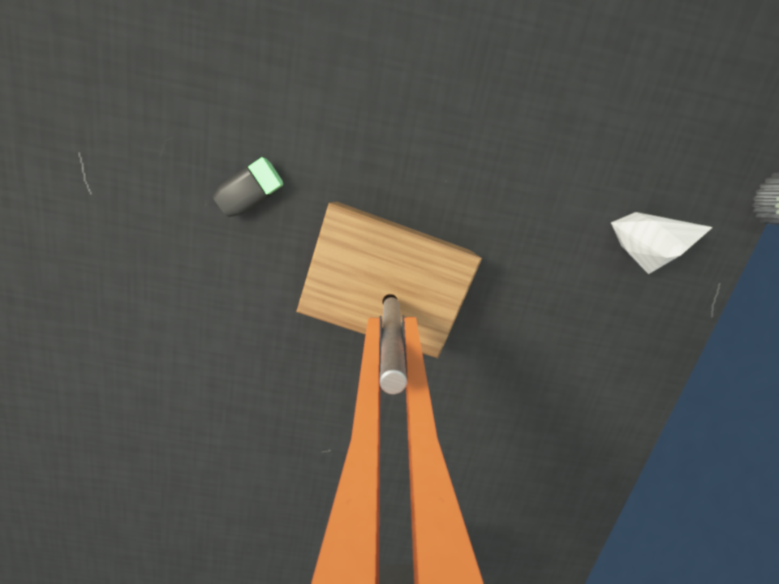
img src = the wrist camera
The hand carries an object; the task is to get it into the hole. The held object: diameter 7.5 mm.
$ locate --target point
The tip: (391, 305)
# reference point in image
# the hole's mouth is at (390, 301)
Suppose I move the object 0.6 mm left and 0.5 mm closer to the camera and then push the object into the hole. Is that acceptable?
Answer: Yes. It's already straight, so go ahead.
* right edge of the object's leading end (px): (398, 304)
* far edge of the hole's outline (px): (390, 309)
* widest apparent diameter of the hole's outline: 16 px
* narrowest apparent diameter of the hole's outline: 15 px
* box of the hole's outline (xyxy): [382, 293, 398, 309]
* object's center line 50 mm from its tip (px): (392, 353)
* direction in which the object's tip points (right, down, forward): [0.00, -0.28, 0.96]
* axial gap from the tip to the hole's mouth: 3.7 mm
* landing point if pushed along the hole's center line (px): (391, 302)
